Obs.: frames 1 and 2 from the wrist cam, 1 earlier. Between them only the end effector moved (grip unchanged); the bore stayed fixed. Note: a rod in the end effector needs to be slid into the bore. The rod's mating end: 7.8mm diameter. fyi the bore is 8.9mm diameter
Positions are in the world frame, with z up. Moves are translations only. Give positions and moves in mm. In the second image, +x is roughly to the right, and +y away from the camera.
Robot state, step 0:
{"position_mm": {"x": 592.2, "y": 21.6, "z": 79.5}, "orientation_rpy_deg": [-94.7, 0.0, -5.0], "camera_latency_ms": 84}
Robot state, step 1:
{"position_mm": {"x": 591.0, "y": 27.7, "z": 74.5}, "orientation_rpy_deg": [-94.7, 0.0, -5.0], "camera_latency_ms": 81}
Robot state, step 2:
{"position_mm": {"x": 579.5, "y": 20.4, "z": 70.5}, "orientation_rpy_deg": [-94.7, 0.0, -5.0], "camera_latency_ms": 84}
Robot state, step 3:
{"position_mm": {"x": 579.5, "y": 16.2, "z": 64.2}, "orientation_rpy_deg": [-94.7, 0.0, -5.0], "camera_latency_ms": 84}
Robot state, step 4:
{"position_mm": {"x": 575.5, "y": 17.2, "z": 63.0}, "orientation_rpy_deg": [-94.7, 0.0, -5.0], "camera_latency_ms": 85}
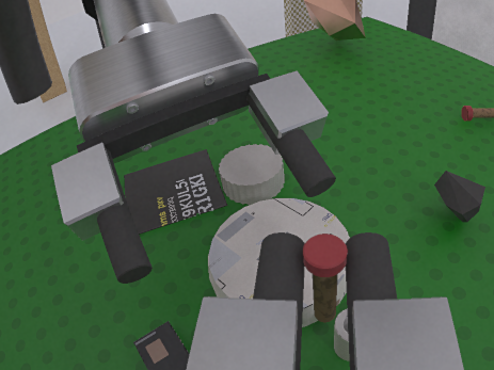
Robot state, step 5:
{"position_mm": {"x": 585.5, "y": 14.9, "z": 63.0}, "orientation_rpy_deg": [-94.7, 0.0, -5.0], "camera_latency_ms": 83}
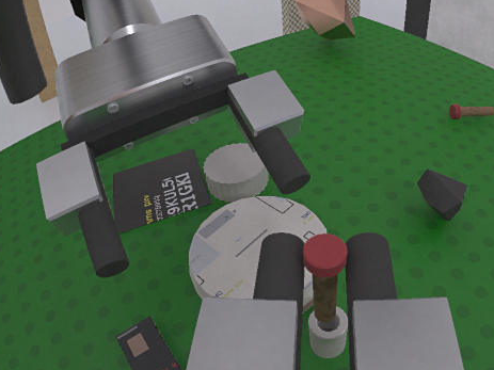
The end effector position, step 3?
{"x": 579.5, "y": 16.2, "z": 64.2}

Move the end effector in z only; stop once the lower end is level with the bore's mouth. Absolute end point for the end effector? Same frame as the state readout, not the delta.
{"x": 585.5, "y": 14.9, "z": 51.8}
